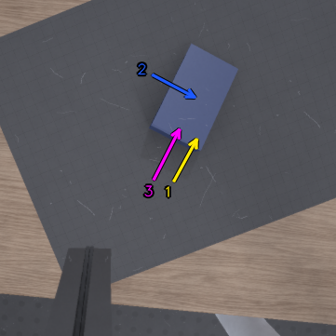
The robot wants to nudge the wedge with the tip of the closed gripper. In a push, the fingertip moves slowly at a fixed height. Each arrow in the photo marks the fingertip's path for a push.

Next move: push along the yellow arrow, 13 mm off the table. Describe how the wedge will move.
It slides, and turns counterclockwise by about 15° (seen from above).

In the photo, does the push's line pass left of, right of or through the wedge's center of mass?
Right of it

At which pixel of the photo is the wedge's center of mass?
[189, 108]

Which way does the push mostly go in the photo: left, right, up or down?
up

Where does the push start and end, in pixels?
From [174, 180] to [196, 139]
